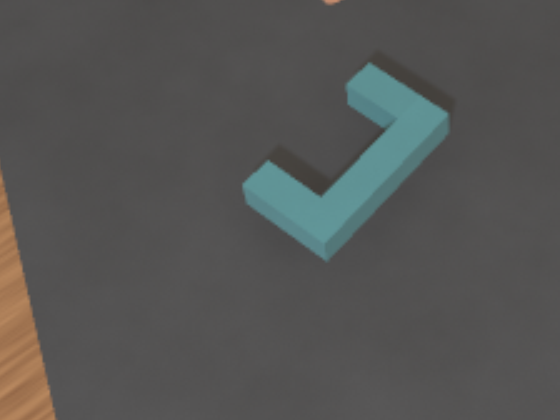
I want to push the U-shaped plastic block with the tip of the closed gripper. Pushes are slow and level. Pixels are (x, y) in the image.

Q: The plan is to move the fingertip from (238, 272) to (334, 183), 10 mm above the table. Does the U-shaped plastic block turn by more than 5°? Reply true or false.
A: false
